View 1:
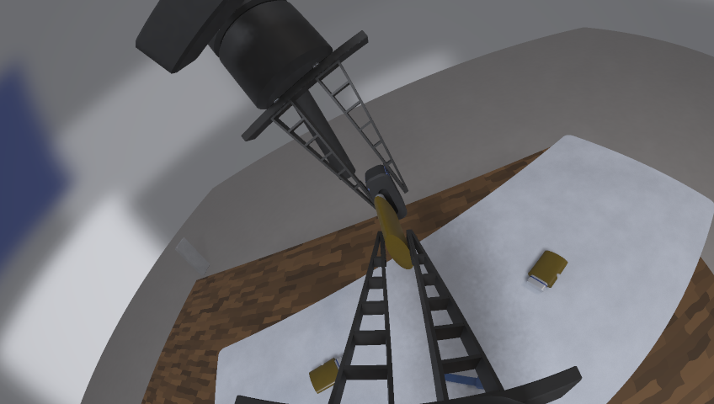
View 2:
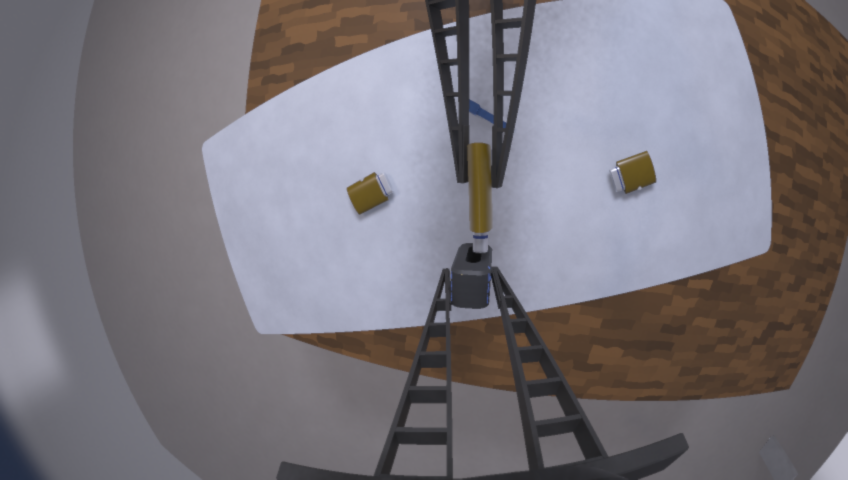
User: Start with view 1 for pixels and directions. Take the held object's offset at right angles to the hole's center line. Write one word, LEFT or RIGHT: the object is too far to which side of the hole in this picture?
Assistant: LEFT
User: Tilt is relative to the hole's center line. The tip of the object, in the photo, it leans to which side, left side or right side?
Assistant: left
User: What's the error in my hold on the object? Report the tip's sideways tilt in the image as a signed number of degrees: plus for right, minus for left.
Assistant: -4°
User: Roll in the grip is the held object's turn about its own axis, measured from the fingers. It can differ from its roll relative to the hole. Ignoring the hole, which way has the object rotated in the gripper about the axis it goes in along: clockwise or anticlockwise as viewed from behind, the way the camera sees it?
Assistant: anticlockwise
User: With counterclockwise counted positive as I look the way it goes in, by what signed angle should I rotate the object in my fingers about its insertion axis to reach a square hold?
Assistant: -25°
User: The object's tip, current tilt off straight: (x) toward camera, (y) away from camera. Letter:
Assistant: x
